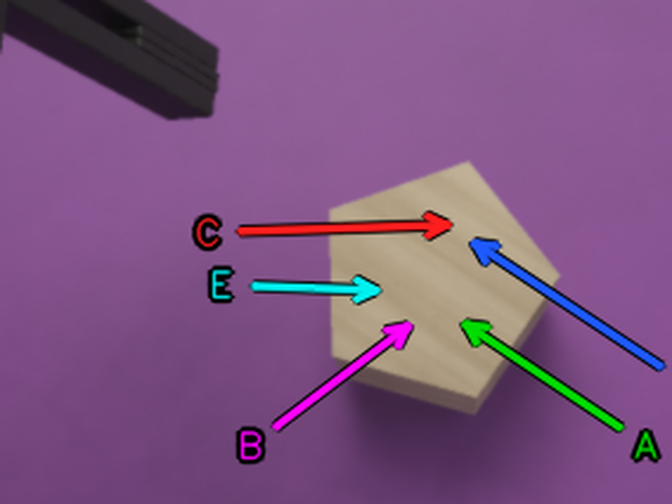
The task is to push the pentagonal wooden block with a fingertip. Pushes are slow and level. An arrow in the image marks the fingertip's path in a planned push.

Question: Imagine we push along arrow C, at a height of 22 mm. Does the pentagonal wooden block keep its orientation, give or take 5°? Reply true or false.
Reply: false
